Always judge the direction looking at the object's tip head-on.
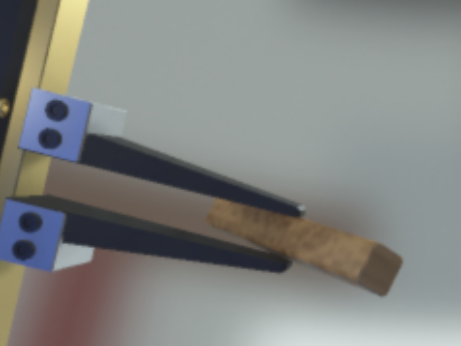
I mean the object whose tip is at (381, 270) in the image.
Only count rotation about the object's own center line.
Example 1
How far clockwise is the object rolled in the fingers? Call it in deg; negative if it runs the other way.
18
